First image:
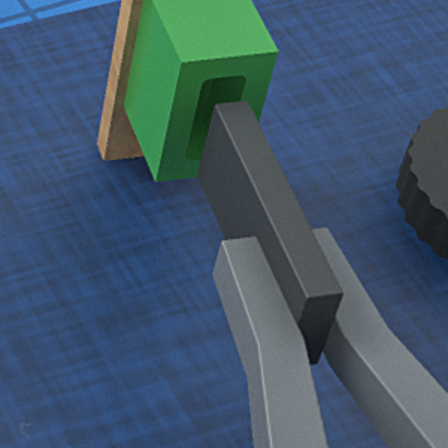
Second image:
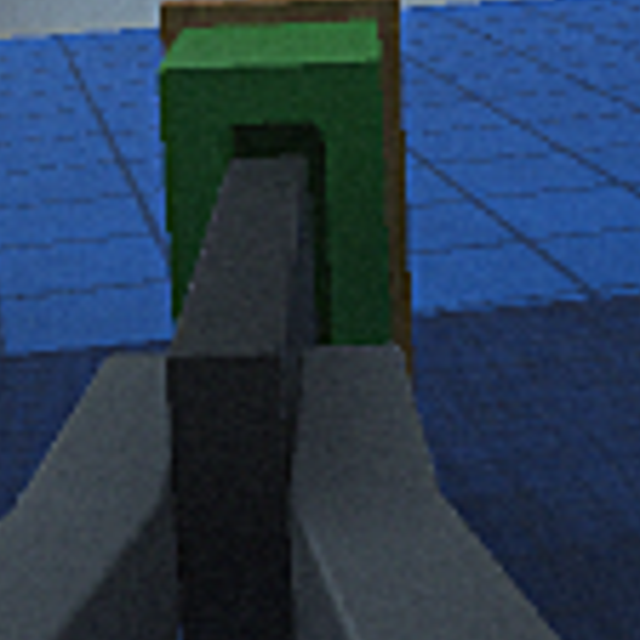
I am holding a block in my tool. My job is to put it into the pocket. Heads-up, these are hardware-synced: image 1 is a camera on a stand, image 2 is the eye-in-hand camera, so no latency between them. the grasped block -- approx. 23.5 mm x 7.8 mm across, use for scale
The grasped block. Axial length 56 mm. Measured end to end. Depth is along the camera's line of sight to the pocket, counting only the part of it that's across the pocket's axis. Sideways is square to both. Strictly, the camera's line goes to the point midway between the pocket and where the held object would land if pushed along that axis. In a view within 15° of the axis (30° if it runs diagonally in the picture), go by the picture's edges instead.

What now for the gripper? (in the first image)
It's lined up and straight, so slide it straight in.
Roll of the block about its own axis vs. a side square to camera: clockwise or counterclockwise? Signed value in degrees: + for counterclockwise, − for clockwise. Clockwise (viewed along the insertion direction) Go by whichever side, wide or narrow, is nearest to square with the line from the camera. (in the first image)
-27
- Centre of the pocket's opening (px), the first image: (214, 119)
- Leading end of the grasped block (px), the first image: (221, 139)
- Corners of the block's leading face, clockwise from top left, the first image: (214, 103), (248, 99), (228, 173), (196, 177)
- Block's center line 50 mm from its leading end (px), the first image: (301, 308)
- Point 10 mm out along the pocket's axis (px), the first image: (229, 149)
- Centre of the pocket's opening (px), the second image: (278, 246)
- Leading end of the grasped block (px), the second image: (274, 272)
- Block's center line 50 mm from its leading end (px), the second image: (239, 482)
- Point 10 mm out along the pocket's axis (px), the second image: (273, 275)
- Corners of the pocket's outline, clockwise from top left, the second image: (219, 125), (323, 120), (334, 365), (233, 369)
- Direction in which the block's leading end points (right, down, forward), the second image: [0.00, -0.16, 0.99]
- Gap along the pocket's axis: 0.59 cm
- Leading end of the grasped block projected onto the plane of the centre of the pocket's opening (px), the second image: (276, 255)
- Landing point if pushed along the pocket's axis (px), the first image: (213, 121)
